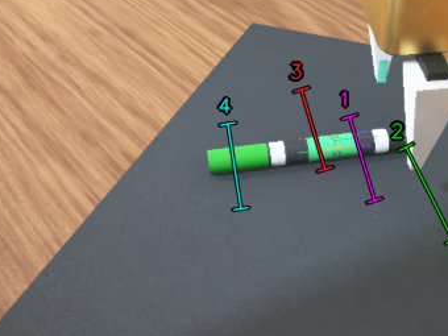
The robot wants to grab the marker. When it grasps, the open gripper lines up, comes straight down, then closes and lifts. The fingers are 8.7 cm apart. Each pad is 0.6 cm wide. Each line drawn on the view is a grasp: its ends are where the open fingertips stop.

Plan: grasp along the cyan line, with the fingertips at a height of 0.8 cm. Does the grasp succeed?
Yes.
